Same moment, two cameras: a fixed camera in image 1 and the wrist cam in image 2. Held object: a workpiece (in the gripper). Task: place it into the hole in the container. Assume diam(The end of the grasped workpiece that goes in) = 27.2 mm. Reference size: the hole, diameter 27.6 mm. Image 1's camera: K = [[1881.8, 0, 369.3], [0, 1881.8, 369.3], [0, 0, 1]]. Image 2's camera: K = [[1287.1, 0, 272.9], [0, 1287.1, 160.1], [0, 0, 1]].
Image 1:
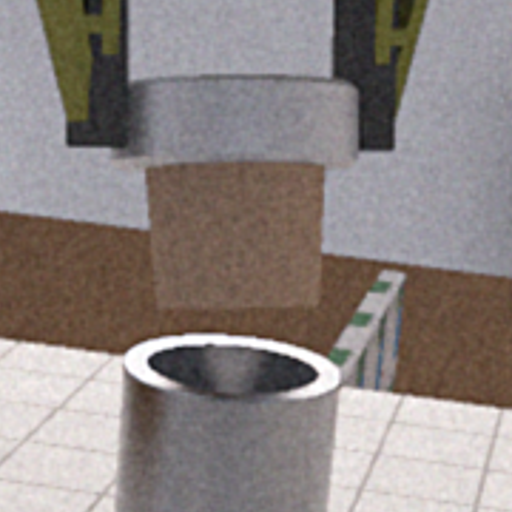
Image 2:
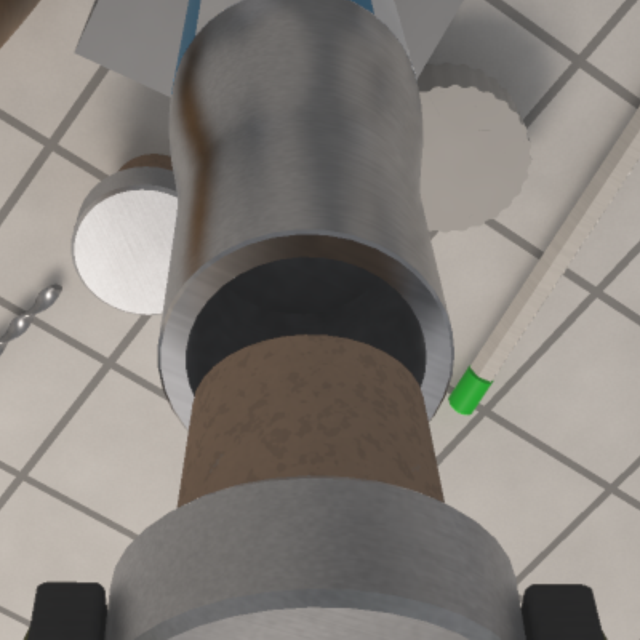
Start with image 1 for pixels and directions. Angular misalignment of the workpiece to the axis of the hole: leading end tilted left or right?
Right

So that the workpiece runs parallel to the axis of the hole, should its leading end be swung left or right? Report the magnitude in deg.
Left, 6°

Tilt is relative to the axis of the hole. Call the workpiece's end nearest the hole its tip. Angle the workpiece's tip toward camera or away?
away

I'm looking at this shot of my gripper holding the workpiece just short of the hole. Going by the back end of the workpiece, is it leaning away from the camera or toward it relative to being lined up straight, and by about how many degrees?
Away from the camera, 14°

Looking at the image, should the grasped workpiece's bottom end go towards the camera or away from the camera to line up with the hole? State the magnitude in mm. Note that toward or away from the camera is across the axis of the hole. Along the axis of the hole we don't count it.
0 mm
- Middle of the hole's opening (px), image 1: [233, 367]
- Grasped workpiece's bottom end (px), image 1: [238, 306]
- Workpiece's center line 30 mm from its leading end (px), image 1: [234, 110]
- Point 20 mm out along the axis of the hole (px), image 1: [243, 241]
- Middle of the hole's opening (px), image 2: [305, 362]
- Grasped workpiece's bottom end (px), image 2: [308, 413]
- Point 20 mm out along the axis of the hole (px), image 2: [310, 474]
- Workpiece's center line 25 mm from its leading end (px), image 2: [313, 627]
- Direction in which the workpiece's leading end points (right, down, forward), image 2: [0.00, -0.64, 0.77]
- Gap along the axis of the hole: 10 mm
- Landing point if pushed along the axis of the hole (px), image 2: [306, 362]
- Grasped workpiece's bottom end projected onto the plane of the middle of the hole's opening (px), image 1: [233, 367]
